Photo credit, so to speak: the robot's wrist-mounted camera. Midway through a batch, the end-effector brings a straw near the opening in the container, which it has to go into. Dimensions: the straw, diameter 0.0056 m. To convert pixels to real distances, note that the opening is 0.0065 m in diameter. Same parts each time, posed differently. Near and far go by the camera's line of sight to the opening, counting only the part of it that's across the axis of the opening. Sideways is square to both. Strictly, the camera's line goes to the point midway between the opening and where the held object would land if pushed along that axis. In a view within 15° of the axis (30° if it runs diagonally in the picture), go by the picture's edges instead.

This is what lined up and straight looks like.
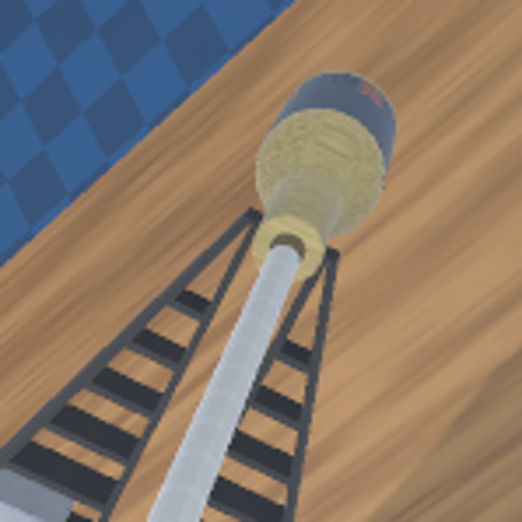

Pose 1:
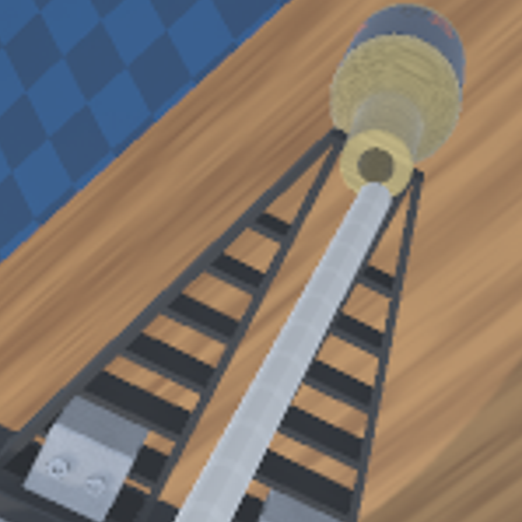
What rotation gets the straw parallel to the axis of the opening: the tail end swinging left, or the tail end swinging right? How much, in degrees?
5° right
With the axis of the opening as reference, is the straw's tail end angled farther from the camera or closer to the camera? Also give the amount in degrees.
7° farther
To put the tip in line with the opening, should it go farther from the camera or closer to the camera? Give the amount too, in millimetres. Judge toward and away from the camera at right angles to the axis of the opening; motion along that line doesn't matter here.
4.0 mm closer
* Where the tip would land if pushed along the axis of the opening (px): (377, 189)

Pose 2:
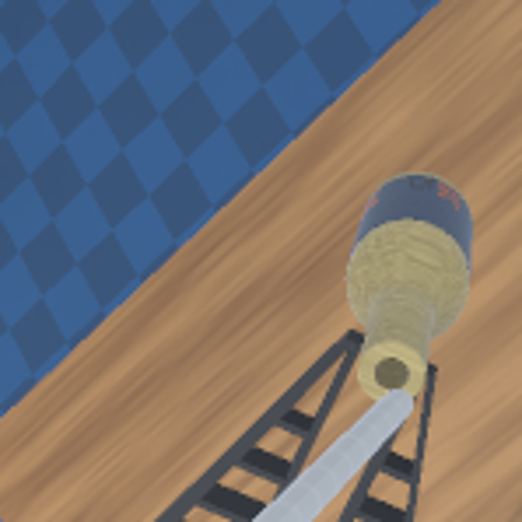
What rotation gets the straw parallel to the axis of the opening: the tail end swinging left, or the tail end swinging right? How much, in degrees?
10° right
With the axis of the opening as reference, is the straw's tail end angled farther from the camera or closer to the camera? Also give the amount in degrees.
10° closer
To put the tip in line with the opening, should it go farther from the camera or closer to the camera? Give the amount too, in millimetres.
0.5 mm farther
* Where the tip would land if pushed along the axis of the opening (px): (402, 373)

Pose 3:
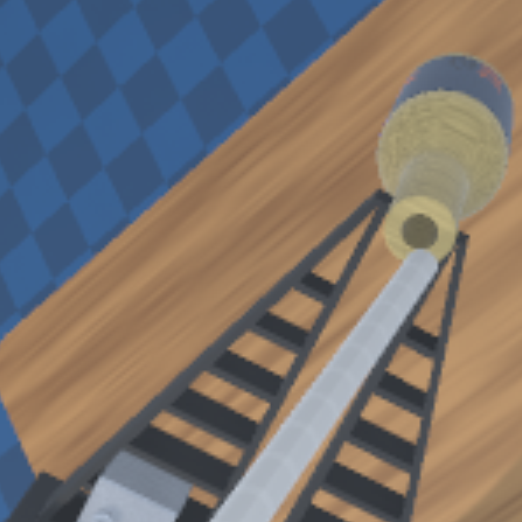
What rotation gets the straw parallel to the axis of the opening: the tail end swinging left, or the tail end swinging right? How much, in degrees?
7° right
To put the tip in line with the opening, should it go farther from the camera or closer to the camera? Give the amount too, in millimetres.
4.9 mm closer
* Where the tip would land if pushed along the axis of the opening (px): (422, 260)

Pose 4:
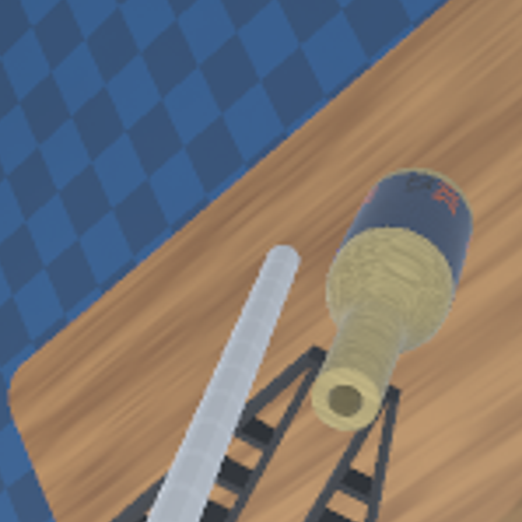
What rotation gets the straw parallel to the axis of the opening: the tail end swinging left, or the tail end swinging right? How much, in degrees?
3° left
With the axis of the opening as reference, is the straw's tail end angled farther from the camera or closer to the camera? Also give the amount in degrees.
5° closer
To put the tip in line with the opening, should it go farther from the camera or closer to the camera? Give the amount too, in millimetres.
20.5 mm farther
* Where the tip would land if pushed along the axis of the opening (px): (284, 257)
